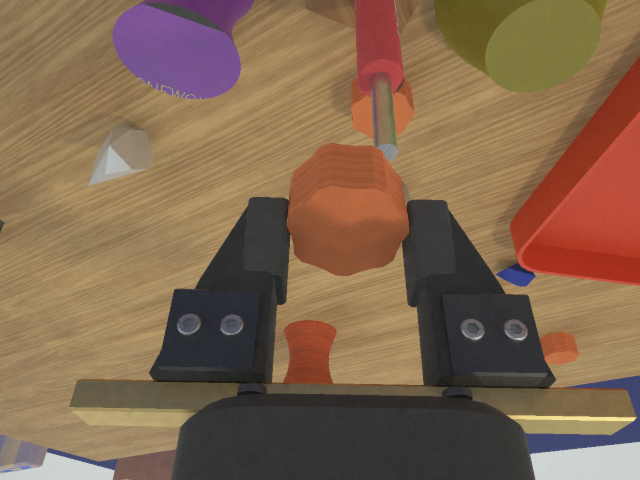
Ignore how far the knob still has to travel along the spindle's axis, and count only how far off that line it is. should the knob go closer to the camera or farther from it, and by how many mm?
farther from the camera, 1.9 mm
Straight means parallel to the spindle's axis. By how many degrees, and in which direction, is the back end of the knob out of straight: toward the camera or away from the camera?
11.0°, toward the camera
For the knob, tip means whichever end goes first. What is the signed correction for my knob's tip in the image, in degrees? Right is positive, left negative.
1.7°
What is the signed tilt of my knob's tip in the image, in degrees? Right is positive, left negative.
-1.7°
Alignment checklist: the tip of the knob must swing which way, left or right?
right
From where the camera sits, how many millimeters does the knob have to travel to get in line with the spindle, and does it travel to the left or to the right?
10.8 mm, to the right
